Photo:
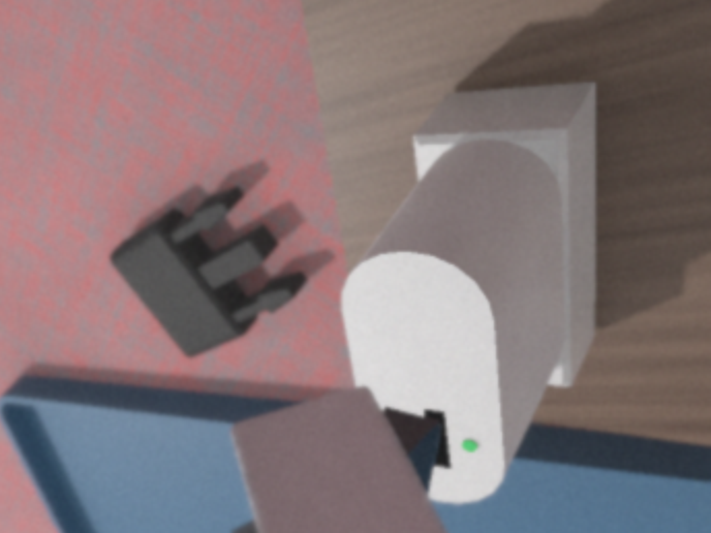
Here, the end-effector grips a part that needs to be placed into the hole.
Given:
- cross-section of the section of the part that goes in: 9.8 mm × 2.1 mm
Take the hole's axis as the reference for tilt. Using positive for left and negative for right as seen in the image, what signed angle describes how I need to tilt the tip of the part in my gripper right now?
8°

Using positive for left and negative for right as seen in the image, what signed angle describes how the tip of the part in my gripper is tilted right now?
-8°

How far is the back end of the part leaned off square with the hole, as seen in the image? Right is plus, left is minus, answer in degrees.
-8°

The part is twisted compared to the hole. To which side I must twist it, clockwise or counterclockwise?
Counterclockwise

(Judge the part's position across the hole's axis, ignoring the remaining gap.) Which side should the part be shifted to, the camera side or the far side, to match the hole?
The far side, 26.2 mm.

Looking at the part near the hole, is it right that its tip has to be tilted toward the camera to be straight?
Yes
